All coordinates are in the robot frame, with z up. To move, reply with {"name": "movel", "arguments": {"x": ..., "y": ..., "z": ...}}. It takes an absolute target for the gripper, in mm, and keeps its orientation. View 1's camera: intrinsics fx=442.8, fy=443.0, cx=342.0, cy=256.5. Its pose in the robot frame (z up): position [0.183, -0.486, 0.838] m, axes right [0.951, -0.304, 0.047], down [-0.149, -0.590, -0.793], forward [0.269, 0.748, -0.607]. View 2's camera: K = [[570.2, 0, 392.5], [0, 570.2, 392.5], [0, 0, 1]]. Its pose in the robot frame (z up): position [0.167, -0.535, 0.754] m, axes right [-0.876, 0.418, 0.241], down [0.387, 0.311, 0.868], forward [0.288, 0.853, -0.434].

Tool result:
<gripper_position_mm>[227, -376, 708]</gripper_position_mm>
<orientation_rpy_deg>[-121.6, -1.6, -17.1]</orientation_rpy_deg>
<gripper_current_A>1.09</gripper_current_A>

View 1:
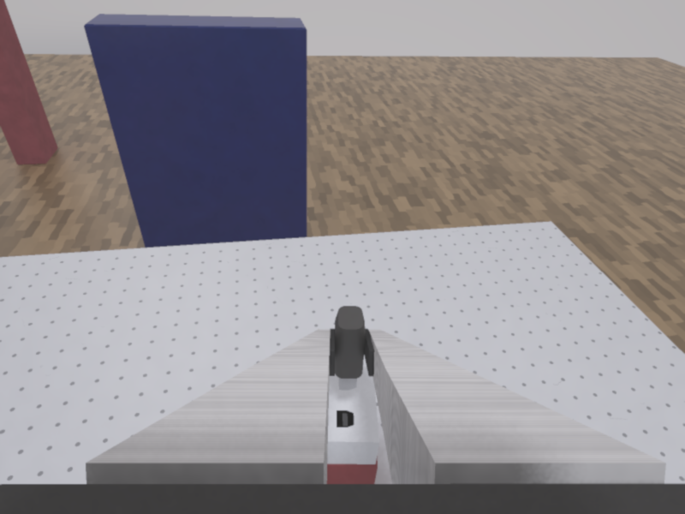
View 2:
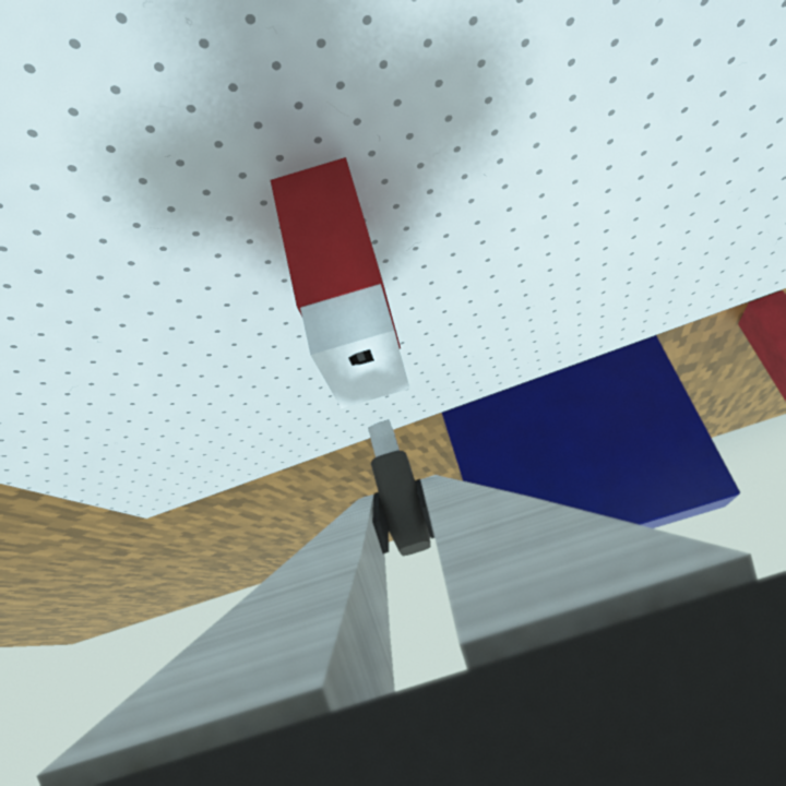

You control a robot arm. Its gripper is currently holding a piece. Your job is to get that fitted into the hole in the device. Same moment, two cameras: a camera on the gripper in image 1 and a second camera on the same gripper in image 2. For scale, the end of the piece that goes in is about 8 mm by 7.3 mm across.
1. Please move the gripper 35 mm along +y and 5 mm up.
{"name": "movel", "arguments": {"x": 227, "y": -341, "z": 713}}

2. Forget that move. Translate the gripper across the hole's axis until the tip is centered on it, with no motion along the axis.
{"name": "movel", "arguments": {"x": 227, "y": -377, "z": 708}}
